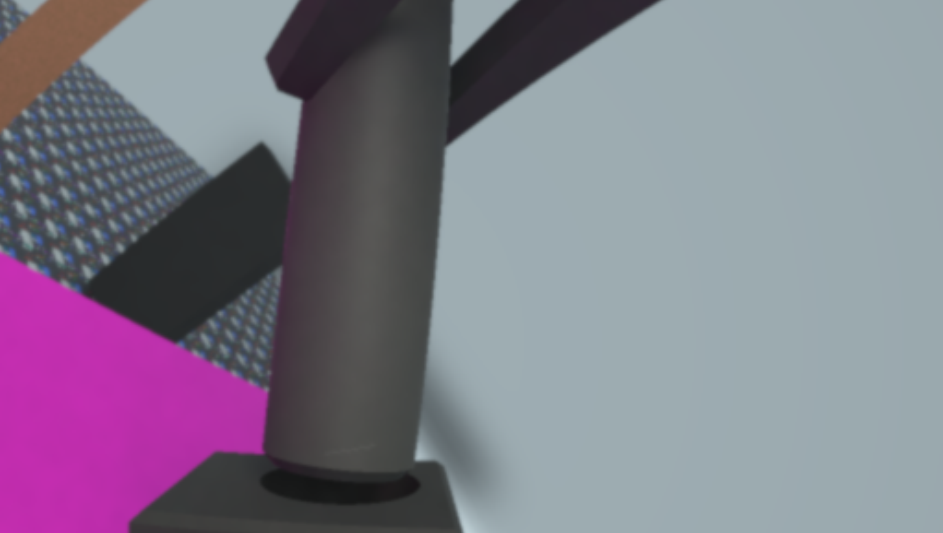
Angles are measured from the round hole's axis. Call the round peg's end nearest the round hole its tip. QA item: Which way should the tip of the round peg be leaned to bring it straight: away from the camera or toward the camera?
The tip should be leaned 5° away from the camera.
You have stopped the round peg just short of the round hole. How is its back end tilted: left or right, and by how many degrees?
Right, 5°
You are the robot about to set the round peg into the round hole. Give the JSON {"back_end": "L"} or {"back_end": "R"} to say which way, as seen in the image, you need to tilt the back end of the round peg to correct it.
{"back_end": "L"}
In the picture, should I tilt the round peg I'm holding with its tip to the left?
No
